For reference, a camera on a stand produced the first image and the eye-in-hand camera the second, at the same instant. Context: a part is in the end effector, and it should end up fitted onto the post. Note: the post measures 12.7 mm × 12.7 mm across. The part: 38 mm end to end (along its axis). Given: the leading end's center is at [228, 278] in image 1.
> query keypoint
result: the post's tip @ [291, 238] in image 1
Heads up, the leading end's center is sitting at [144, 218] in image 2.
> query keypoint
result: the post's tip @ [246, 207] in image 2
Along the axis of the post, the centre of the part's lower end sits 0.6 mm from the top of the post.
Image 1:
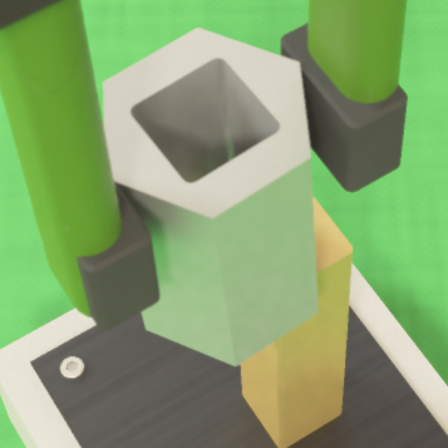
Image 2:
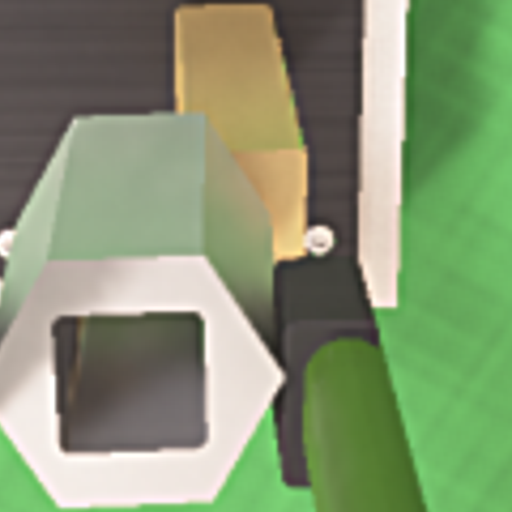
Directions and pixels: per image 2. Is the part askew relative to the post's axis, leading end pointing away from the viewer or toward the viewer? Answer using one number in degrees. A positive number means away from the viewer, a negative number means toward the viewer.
1
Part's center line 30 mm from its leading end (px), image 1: [210, 158]
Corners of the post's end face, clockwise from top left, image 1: [229, 227], [305, 185], [355, 250], [278, 294]
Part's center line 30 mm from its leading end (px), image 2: [134, 341]
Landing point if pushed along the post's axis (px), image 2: [144, 215]
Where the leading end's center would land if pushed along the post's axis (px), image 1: [228, 280]
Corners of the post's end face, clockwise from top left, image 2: [186, 151], [307, 150], [304, 261], [186, 263]
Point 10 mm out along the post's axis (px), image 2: [251, 244]
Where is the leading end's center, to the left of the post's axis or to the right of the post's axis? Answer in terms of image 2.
Left
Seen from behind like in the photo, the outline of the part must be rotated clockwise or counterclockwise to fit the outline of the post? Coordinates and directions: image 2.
clockwise
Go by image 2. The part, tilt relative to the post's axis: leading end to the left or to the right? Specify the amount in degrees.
Right, 2°
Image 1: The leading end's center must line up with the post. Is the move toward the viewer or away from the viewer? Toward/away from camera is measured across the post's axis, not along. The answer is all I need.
Away
